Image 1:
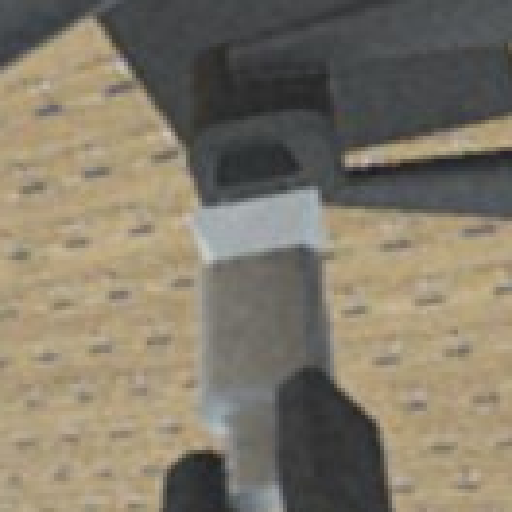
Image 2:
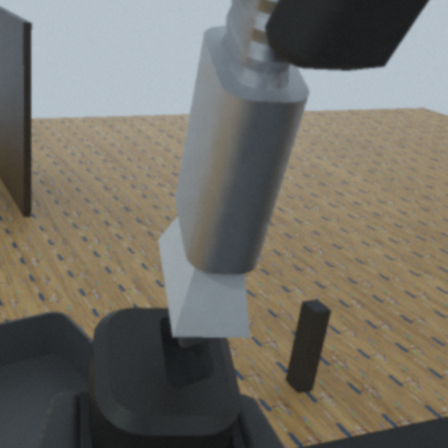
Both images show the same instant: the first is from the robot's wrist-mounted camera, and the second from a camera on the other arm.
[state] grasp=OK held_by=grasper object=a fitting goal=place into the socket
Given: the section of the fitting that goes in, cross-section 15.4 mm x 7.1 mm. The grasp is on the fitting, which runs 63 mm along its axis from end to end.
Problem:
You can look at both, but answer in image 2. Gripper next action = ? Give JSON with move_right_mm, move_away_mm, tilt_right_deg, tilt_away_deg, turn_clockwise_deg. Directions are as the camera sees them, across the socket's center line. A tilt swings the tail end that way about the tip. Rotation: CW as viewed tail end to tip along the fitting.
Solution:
{"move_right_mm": 0.2, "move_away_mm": -0.1, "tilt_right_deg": 0, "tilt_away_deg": 0, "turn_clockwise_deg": 0}
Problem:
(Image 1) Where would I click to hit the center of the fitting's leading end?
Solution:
[256, 196]
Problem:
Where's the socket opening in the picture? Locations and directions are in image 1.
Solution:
[255, 163]
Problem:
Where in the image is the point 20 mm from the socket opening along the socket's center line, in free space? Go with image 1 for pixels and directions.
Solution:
[260, 236]
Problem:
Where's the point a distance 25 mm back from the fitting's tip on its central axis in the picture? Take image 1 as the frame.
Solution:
[263, 296]
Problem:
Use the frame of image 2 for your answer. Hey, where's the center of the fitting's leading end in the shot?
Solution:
[193, 316]
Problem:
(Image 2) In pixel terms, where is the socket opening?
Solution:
[186, 351]
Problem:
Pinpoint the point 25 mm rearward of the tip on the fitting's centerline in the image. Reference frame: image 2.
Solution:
[220, 201]
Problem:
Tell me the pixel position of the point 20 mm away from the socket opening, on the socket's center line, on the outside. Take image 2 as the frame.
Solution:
[205, 271]
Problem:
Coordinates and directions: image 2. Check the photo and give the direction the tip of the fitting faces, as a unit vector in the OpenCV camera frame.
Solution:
[-0.07, 0.73, 0.68]
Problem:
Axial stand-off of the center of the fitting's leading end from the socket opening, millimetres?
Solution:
9.1 mm
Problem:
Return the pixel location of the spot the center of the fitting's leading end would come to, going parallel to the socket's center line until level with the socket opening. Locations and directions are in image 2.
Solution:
[185, 350]
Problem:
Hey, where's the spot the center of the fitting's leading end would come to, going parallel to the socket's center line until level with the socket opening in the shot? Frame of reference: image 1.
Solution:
[254, 164]
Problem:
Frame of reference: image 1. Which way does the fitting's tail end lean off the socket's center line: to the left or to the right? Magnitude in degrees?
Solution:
0.0°
